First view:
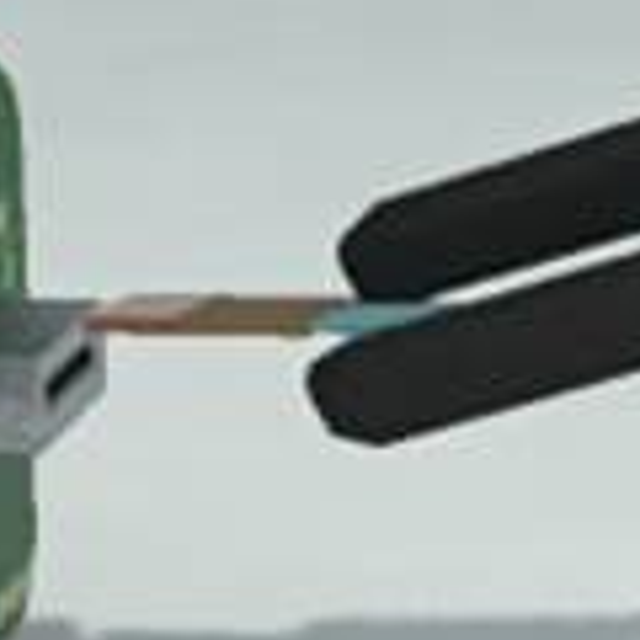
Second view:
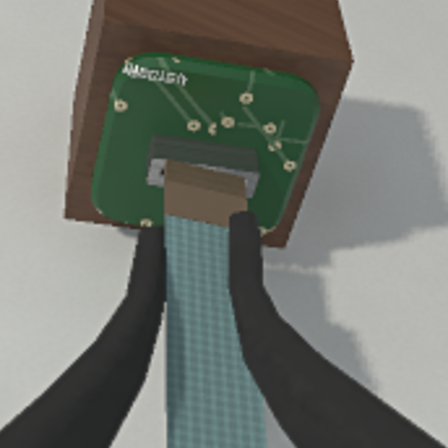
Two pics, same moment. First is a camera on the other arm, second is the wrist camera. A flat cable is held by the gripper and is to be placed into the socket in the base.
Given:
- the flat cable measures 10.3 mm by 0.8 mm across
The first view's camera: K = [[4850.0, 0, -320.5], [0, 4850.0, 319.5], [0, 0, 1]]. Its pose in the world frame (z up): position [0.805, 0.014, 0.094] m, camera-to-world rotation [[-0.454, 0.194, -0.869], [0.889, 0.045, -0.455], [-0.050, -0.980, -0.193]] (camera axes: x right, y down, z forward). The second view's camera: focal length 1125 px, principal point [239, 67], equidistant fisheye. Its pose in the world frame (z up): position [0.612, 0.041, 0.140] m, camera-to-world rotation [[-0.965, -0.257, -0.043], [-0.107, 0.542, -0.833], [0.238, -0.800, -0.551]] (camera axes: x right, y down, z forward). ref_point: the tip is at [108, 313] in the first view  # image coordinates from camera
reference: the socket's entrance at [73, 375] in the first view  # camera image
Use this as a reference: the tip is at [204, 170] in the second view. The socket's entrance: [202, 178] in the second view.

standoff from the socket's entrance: 1.8 mm
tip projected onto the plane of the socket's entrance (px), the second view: [204, 160]
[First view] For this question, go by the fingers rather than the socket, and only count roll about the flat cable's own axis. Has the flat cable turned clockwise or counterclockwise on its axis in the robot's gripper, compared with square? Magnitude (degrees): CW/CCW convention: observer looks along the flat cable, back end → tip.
clockwise, 29.3°
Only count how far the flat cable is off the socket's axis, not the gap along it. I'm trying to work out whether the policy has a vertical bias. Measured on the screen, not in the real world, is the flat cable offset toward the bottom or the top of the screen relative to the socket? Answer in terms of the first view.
Top
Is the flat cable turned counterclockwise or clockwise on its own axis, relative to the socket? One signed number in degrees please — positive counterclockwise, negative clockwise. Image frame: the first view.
-5.6
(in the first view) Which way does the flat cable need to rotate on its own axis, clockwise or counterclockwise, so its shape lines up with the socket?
counterclockwise
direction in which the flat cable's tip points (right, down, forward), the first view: [-0.95, -0.02, 0.30]
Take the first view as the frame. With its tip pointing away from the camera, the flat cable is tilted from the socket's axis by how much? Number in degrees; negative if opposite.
+0.6
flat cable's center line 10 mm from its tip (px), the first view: [329, 316]
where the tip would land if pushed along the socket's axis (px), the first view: [68, 312]
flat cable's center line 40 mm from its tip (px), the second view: [216, 431]
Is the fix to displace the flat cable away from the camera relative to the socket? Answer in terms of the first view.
Yes
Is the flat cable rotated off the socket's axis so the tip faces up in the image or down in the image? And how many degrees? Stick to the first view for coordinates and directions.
up, 0.4°
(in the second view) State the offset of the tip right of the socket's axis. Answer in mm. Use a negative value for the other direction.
+0.3
